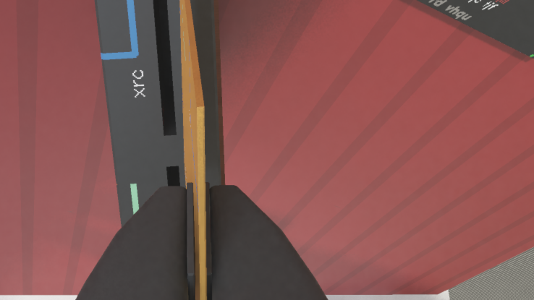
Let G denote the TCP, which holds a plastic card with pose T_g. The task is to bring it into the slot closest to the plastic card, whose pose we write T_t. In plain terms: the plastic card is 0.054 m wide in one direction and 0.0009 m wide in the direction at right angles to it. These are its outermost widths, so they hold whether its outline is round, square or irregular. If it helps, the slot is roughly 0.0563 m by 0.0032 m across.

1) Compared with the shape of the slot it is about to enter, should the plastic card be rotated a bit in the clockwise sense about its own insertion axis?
No

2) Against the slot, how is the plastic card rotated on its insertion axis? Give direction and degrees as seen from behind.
Clockwise 2°

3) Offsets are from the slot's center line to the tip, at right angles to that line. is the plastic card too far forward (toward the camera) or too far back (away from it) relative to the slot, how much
too far back, 7 mm

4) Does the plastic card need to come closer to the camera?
Yes.

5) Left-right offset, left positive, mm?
-5 mm

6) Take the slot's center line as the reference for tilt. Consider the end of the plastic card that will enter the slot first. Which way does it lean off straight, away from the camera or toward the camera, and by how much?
Toward the camera, 2°

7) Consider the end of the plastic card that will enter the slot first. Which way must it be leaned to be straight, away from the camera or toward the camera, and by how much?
Away from the camera, 2°
